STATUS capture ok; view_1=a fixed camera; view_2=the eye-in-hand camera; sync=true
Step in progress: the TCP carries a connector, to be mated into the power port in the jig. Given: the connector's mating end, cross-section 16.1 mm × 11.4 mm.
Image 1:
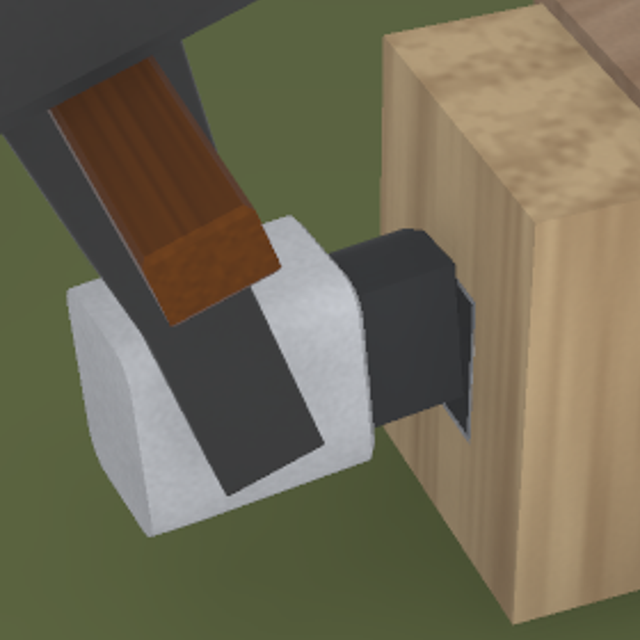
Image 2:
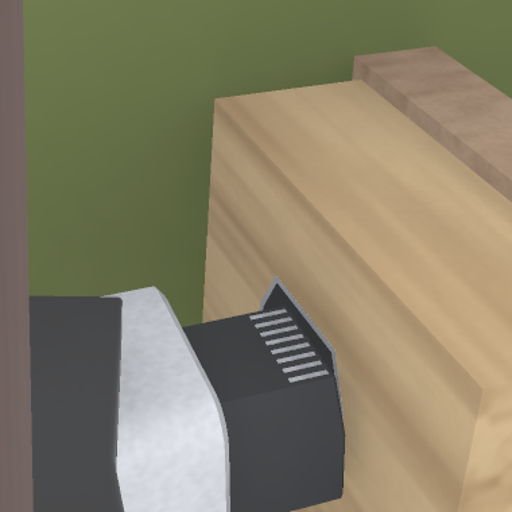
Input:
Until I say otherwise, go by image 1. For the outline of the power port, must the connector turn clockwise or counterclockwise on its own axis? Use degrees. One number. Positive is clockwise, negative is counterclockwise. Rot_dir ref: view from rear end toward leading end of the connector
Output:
3

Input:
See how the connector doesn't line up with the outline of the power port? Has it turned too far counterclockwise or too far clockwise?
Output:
counterclockwise

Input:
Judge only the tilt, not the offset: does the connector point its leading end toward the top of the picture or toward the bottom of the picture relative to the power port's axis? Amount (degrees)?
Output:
up, 5°

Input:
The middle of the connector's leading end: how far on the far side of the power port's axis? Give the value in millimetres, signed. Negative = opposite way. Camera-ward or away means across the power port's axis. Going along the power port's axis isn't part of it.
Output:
-2
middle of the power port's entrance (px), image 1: (446, 338)
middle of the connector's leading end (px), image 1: (435, 301)
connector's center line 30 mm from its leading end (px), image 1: (157, 396)
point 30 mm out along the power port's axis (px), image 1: (163, 406)
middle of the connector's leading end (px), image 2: (309, 390)
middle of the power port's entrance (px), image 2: (298, 365)
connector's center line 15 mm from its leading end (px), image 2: (151, 427)
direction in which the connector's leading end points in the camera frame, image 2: [0.95, -0.16, 0.28]
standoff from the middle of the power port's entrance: 1 mm
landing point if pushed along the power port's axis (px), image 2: (319, 387)
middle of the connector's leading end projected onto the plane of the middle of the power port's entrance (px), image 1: (444, 299)
